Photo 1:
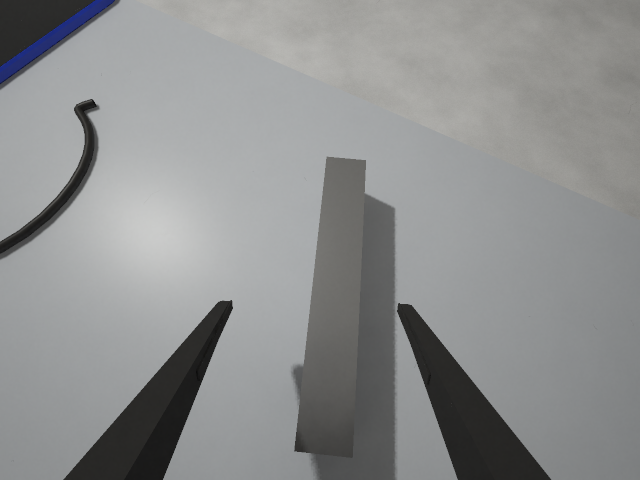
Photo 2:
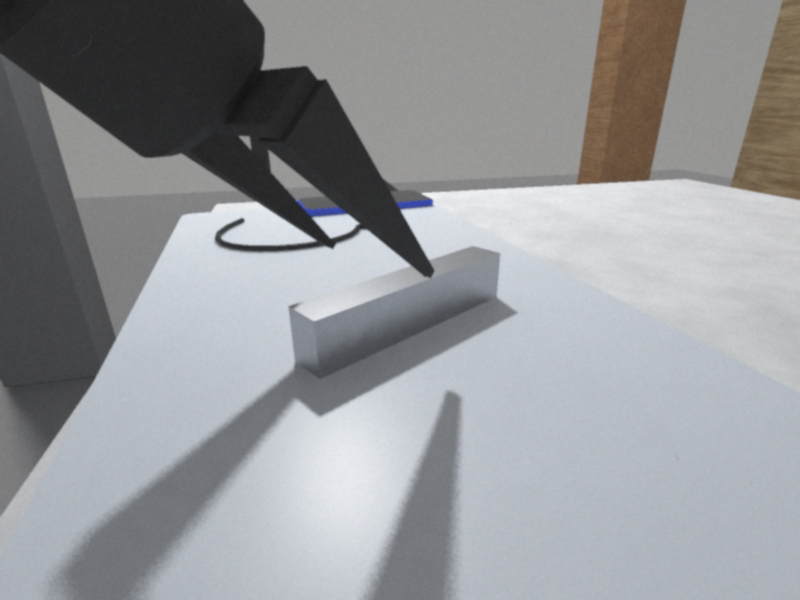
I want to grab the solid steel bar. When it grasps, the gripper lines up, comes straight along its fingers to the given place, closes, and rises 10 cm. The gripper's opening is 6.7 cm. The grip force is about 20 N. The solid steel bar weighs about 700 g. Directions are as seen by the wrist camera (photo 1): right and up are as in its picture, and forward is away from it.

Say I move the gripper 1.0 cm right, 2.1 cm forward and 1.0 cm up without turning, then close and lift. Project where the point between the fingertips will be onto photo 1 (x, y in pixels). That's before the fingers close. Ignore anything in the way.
[337, 274]

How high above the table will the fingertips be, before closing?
2.6 cm

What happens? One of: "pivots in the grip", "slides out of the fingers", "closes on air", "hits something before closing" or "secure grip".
secure grip

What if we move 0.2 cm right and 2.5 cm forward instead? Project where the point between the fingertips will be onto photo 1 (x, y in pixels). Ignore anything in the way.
[320, 293]

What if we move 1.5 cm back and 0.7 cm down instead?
[314, 334]

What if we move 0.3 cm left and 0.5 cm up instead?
[307, 293]
